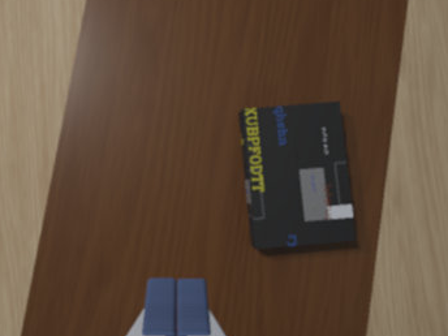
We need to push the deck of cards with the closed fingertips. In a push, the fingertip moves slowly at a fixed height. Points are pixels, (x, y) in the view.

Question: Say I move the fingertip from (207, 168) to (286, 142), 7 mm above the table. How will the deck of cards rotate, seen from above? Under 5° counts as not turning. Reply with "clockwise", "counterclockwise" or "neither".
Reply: clockwise
